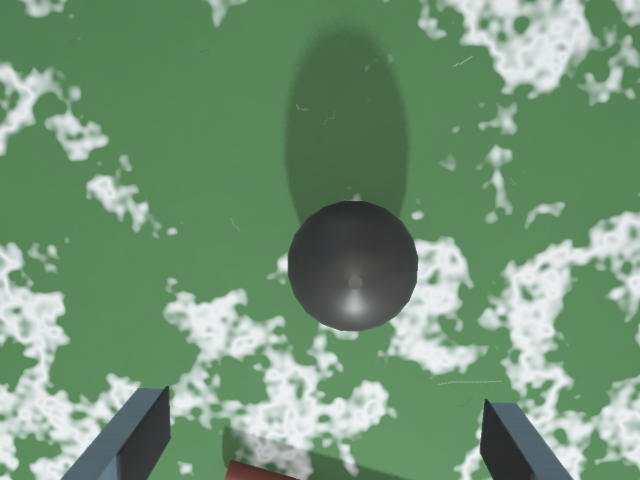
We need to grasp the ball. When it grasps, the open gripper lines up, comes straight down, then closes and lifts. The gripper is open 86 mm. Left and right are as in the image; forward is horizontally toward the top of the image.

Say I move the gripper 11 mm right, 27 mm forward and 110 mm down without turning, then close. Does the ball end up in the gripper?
Yes.

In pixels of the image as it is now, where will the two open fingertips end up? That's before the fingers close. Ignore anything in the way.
(265, 244) and (437, 250)

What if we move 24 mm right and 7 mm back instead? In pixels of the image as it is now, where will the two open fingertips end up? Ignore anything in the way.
(258, 436) and (570, 450)

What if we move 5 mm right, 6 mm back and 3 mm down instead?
(194, 425) and (495, 438)

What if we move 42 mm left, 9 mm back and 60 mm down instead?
(121, 351) and (329, 359)

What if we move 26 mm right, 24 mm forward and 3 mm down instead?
(264, 328) and (583, 340)

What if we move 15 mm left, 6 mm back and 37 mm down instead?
(166, 370) and (406, 379)

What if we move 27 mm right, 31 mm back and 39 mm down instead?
(284, 432) and (518, 442)

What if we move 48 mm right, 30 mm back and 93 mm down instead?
(338, 366) and (516, 373)

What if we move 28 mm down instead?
(198, 367) and (455, 377)
